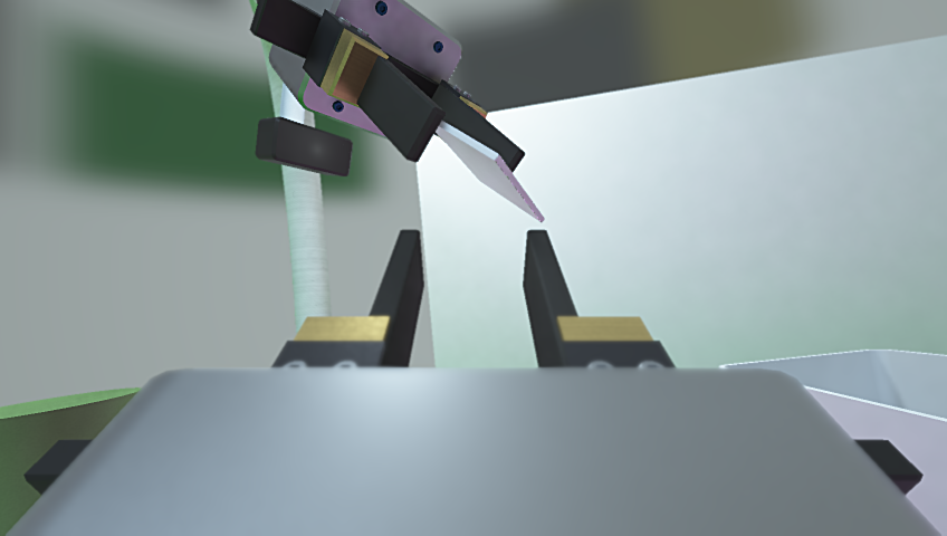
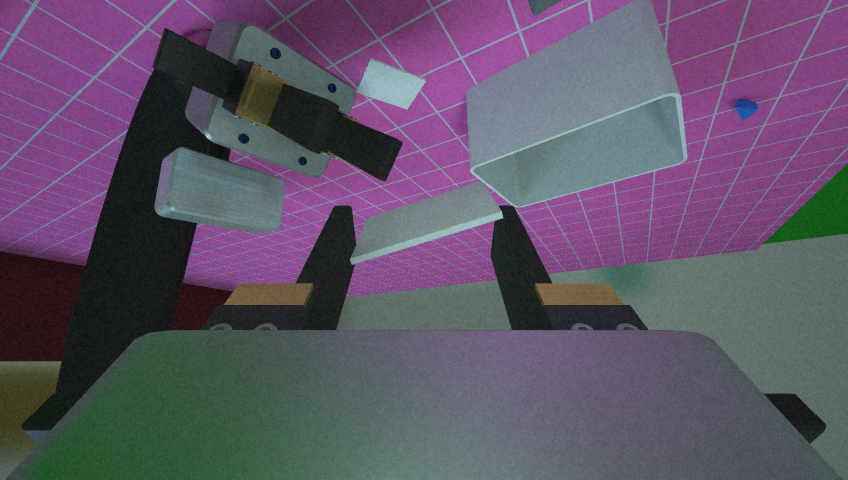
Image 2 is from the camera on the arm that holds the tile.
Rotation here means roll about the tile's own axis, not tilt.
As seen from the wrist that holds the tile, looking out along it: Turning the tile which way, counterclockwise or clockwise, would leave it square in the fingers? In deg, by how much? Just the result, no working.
clockwise, 19°

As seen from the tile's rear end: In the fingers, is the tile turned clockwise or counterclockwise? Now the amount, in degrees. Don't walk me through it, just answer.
counterclockwise, 19°
